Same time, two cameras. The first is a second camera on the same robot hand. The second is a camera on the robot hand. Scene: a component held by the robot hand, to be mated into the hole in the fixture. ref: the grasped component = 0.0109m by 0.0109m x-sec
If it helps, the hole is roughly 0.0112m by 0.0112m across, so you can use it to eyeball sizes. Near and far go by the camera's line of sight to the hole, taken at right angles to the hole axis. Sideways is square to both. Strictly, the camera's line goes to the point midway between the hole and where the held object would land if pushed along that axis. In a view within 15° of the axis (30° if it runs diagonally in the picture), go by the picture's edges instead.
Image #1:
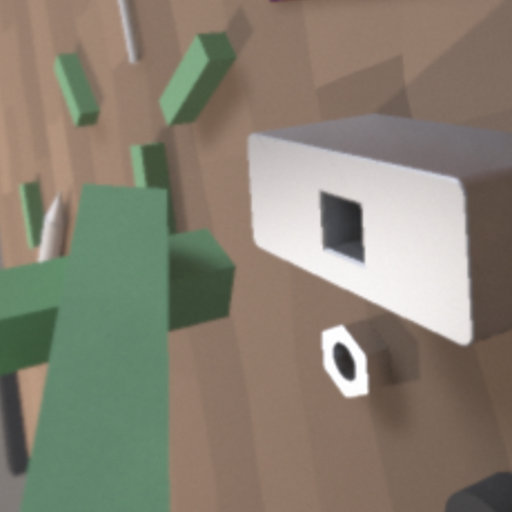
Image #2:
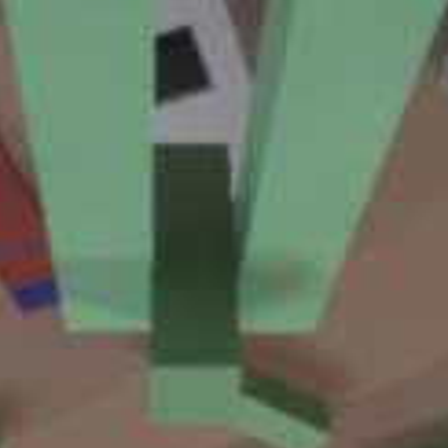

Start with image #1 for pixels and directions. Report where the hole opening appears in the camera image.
[341, 227]
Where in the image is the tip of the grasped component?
[217, 271]
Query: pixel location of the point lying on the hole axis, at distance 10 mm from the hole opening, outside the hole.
[298, 238]
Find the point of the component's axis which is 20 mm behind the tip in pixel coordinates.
[111, 295]
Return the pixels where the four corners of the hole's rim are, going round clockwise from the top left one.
[321, 193], [359, 205], [363, 265], [324, 248]
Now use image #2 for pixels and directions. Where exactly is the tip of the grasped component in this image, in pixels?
[189, 174]
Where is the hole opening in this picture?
[167, 68]
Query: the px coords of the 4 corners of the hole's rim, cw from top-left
[122, 48], [189, 26], [212, 86], [147, 106]
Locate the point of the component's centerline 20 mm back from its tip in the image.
[191, 270]
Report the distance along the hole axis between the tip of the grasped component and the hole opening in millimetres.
26.8 mm
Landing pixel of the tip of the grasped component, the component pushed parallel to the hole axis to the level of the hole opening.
[188, 70]
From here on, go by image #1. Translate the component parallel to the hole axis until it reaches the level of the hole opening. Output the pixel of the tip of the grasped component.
[337, 241]
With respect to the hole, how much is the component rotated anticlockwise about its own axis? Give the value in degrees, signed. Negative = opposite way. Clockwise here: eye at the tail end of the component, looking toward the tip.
-20.8
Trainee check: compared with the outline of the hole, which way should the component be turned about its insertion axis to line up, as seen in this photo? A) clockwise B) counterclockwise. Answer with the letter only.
B
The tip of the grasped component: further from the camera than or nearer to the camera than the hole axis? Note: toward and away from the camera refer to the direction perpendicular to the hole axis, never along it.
further
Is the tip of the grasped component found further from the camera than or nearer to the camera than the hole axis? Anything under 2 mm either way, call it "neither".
further
